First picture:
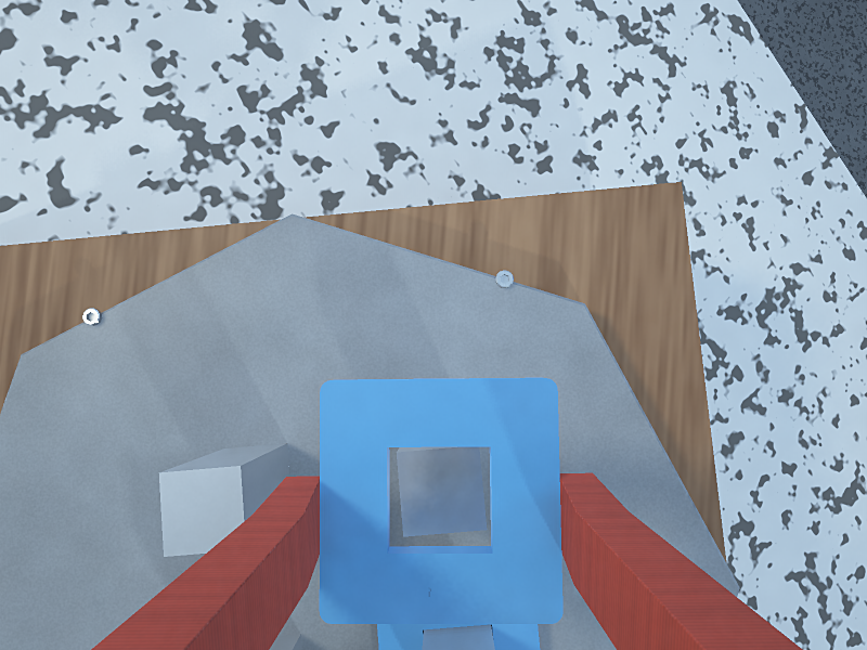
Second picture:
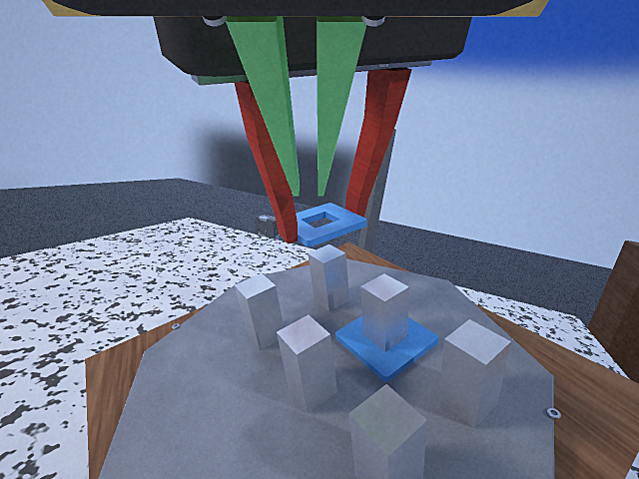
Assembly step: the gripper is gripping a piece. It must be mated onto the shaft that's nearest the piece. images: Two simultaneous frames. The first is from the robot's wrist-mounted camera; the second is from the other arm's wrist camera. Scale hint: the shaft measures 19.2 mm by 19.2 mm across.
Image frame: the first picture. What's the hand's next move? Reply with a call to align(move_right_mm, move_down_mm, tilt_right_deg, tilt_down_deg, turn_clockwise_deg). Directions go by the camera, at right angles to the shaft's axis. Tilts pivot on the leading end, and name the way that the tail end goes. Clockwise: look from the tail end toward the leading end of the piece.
align(0.1, 3.4, 0, 0, -4)
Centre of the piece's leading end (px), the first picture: (439, 494)
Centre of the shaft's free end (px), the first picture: (441, 490)
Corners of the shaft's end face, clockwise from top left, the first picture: (396, 452), (479, 445), (487, 529), (403, 536)
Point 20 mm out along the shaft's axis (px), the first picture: (440, 512)
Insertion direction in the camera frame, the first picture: [0.03, 0.07, 1.00]
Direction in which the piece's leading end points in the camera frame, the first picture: [0.03, 0.07, 1.00]
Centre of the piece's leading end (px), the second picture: (321, 225)
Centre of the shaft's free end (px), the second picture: (326, 253)
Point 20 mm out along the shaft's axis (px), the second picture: (323, 227)
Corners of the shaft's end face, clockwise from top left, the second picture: (307, 253), (329, 244), (345, 253), (323, 263)
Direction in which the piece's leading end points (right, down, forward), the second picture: [0.11, 0.89, 0.44]
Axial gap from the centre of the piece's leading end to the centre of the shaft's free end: 20.2 mm
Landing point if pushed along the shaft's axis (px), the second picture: (324, 251)
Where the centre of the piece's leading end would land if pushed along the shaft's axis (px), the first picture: (441, 475)
